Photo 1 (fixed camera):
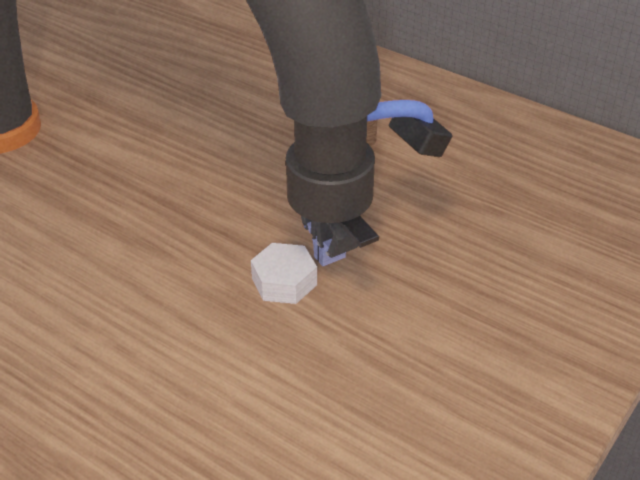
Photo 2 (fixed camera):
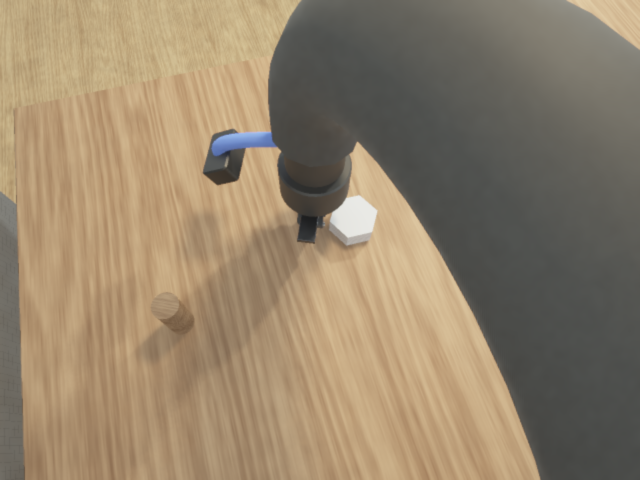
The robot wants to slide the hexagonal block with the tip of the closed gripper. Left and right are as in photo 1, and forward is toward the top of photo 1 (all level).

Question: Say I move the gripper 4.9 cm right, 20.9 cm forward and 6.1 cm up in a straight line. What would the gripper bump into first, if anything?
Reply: The wooden cylinder
